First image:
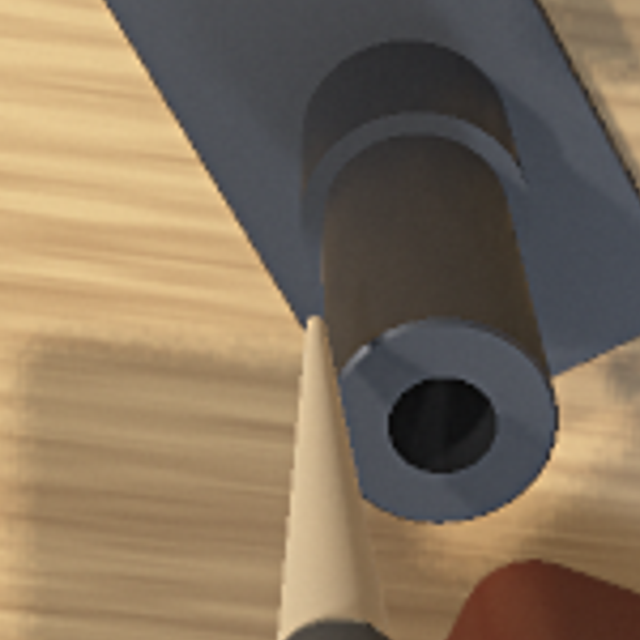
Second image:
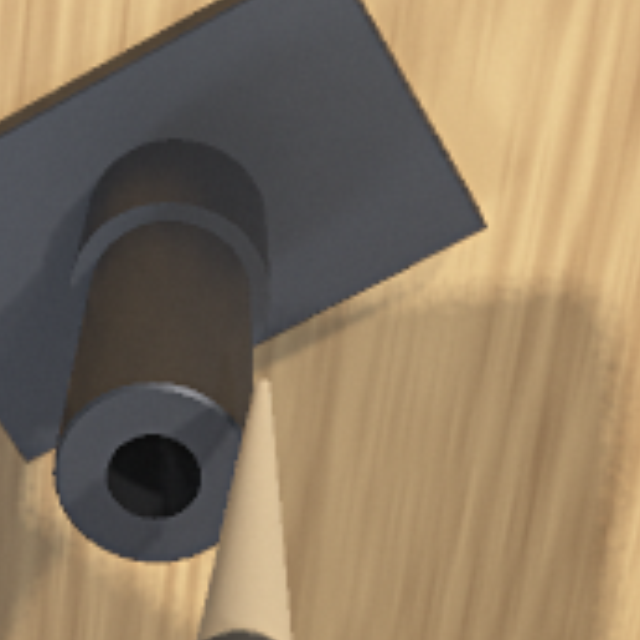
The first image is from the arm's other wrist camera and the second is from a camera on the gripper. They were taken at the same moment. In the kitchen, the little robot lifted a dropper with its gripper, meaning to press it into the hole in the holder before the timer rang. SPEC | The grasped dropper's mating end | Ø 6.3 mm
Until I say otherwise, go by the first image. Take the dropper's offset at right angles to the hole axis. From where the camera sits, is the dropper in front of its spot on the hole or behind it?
in front
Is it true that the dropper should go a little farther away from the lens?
Yes
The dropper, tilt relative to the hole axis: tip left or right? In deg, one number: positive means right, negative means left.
-1
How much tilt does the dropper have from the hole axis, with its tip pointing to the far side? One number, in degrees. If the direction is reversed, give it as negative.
-3
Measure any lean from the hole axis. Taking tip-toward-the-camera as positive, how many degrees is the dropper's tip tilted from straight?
3 degrees
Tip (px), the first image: (315, 324)
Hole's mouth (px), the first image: (442, 425)
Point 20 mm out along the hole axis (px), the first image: (465, 601)
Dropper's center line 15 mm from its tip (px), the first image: (323, 453)
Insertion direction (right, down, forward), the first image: [-0.02, -0.29, 0.96]
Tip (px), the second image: (262, 386)
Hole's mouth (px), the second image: (153, 477)
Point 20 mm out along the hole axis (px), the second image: (139, 631)
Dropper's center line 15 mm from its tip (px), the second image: (254, 494)
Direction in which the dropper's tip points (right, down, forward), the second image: [0.08, -0.31, 0.95]
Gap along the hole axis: 1.7 mm
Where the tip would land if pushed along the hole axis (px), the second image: (261, 375)
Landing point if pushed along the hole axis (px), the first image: (315, 312)
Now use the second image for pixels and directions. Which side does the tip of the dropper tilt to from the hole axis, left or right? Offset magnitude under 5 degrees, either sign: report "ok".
ok
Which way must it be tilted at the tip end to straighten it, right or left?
left
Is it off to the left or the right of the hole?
right
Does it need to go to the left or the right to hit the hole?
left
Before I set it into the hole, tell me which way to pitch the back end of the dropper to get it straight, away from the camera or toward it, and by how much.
Toward the camera by 2°
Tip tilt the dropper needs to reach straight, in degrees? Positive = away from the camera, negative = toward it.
+2°
